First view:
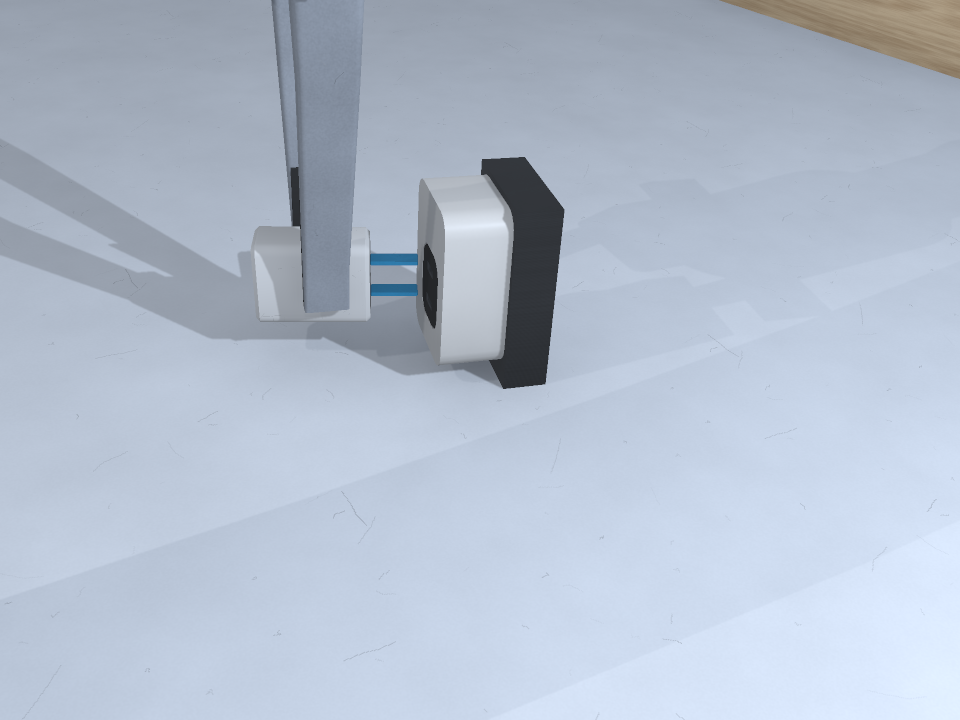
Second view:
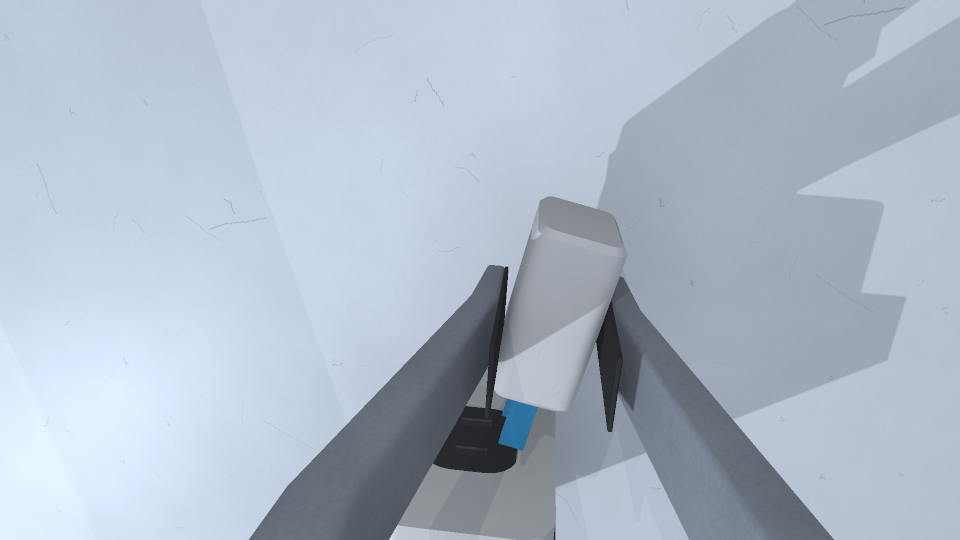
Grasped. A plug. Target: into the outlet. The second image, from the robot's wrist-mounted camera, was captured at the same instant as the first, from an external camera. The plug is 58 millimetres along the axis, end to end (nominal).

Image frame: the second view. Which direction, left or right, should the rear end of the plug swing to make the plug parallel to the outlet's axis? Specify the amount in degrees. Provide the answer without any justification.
left, 11°

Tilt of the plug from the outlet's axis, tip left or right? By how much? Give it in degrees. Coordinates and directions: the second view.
left, 11°
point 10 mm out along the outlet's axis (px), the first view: (402, 288)
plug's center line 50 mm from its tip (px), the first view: (278, 274)
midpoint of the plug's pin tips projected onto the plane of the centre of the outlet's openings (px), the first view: (423, 274)

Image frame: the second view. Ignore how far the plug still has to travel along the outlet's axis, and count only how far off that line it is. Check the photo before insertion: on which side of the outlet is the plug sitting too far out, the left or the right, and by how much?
The right, 10 mm

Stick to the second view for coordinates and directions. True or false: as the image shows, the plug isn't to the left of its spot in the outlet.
True
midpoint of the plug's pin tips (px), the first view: (417, 274)
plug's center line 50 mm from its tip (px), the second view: (571, 252)
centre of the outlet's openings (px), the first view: (429, 286)
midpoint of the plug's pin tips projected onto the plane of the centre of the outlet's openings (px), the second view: (511, 438)
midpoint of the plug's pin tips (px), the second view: (512, 431)
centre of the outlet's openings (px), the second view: (473, 436)

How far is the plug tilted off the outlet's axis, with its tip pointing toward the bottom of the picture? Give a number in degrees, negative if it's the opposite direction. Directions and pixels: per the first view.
+5

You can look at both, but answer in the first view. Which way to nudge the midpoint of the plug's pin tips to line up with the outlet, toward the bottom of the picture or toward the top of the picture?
down

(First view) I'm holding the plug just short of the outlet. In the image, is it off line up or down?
up
